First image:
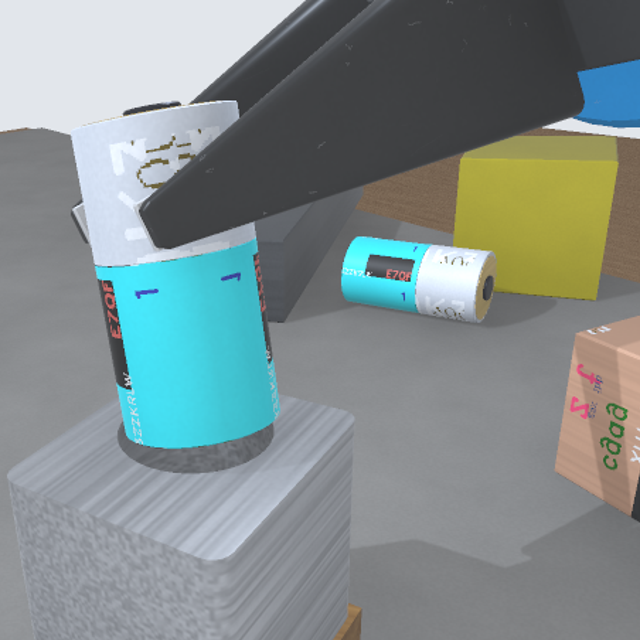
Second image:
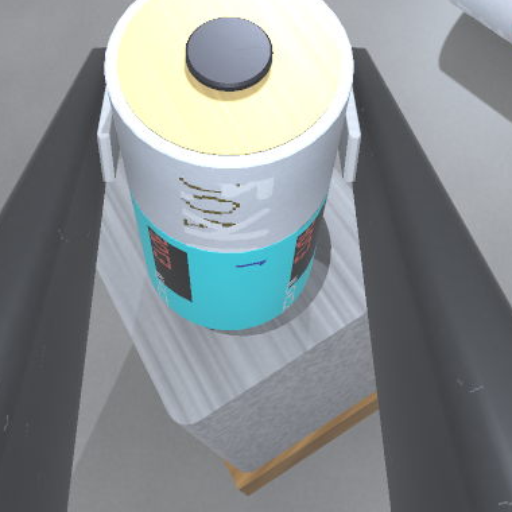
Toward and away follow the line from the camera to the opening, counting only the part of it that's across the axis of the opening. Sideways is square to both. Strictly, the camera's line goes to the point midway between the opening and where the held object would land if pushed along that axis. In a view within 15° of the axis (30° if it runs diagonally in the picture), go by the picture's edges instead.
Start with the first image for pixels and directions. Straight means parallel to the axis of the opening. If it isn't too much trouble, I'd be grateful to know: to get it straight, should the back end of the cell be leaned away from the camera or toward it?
Toward

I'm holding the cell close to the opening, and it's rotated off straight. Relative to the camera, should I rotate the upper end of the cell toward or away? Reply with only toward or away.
toward

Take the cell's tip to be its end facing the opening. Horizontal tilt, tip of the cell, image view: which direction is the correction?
Left

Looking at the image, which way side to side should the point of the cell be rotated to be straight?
Left

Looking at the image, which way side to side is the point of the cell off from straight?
Right

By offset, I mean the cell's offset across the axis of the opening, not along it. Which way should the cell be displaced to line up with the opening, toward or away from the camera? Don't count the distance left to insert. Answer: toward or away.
away

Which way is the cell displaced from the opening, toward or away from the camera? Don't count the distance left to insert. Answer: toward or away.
toward

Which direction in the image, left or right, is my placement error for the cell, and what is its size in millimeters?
Right, 1 mm
